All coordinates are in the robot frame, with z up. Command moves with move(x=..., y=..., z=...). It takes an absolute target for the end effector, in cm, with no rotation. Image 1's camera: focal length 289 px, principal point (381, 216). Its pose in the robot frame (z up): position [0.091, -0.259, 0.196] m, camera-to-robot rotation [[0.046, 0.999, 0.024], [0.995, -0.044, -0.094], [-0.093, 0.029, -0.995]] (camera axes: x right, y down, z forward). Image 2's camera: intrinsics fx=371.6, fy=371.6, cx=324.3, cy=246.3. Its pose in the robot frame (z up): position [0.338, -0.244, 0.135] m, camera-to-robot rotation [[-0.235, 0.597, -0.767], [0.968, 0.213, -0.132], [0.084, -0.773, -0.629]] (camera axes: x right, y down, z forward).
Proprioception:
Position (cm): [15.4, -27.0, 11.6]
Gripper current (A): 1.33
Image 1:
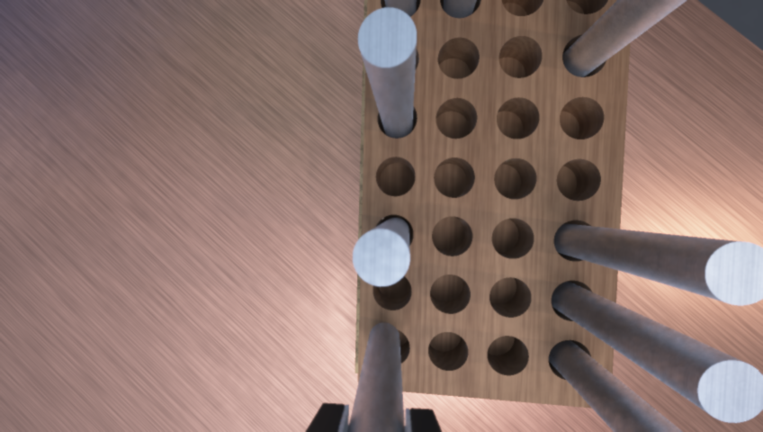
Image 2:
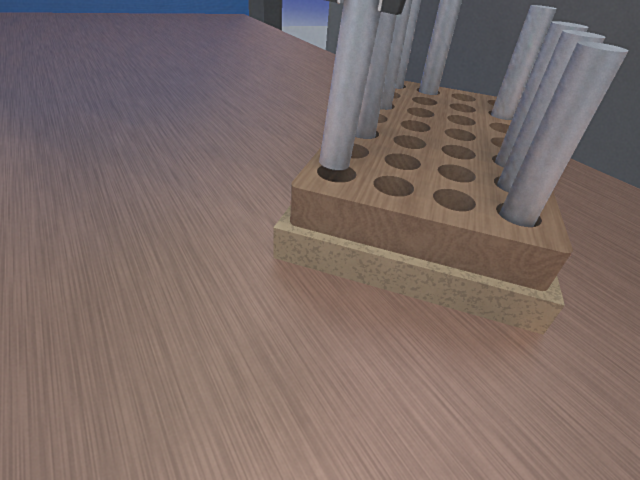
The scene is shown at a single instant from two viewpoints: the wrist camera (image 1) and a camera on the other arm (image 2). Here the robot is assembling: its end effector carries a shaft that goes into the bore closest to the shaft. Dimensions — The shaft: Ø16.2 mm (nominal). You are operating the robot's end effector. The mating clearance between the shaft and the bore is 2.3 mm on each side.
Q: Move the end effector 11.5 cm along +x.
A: move(x=26.9, y=-27.0, z=11.6)
